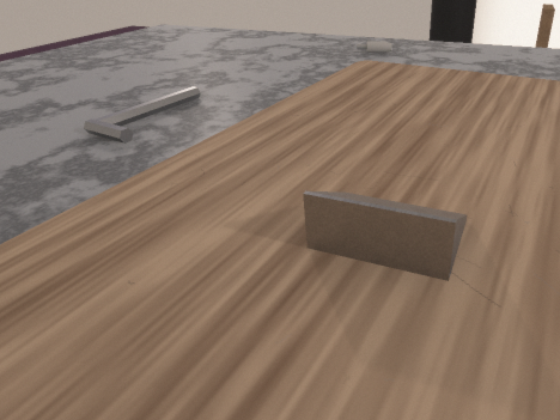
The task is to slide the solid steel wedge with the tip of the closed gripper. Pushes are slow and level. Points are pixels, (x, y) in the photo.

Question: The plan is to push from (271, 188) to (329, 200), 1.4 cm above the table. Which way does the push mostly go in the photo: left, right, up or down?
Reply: right

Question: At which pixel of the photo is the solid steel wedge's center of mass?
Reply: (387, 223)

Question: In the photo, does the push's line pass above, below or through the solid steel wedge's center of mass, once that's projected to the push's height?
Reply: Through it

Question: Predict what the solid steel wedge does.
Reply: It slides along with almost no turn.
